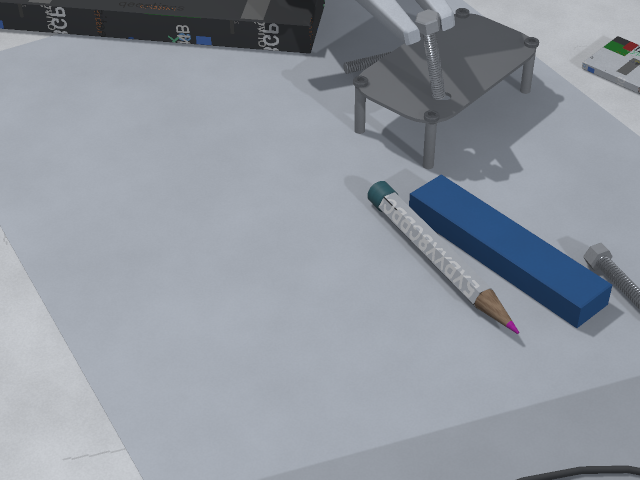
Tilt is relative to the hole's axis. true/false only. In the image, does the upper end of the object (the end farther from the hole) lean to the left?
true
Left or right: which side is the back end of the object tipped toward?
Left
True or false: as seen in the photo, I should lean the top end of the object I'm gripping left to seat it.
False
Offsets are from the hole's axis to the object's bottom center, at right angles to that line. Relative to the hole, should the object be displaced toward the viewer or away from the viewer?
Away from the viewer
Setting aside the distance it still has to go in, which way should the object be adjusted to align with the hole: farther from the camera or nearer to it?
Farther
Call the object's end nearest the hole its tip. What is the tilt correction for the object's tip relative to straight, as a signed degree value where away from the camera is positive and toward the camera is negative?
-5.7°
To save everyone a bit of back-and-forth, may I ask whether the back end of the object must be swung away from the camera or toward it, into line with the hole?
Away
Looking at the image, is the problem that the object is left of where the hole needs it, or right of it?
It's left of it.
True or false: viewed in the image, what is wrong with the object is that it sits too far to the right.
False
